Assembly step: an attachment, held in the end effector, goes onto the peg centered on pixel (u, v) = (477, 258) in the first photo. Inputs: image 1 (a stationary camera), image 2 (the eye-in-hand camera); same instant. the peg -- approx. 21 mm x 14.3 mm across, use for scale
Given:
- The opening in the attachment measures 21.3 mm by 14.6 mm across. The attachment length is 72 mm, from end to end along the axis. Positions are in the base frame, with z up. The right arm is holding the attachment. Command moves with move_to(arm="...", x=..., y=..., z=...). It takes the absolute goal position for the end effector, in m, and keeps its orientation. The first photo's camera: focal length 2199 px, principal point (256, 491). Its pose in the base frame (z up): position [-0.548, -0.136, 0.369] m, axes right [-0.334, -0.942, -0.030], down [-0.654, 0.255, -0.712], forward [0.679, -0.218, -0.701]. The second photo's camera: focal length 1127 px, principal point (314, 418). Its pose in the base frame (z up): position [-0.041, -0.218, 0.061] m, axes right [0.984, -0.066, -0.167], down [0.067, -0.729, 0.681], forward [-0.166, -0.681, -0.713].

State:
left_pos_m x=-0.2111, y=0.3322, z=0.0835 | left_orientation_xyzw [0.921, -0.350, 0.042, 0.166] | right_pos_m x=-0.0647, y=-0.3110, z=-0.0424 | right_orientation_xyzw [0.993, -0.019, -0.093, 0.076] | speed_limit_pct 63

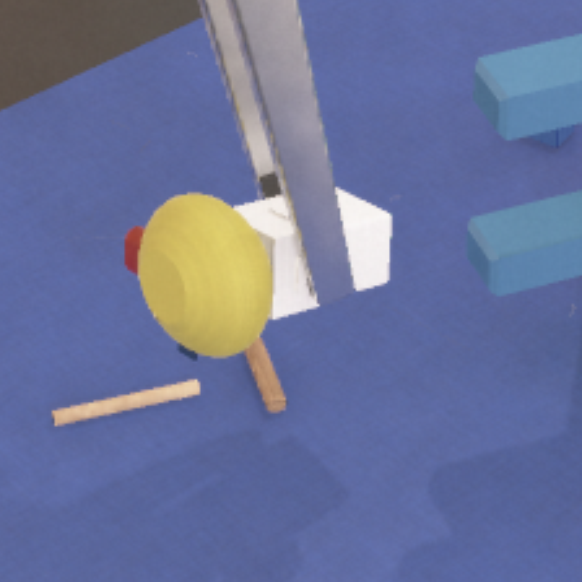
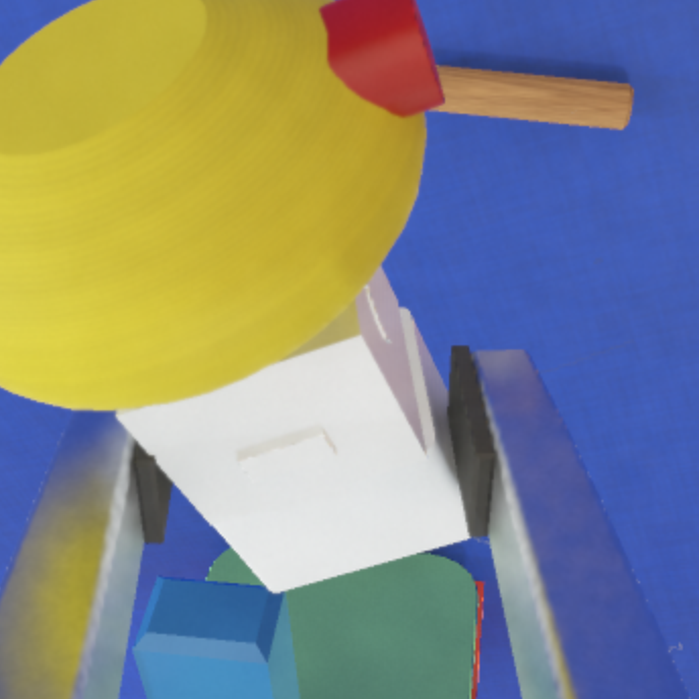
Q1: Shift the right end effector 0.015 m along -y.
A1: move_to(arm="right", x=-0.0647, y=-0.3260, z=-0.0424)
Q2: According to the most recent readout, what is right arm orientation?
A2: [0.993, -0.019, -0.093, 0.076]
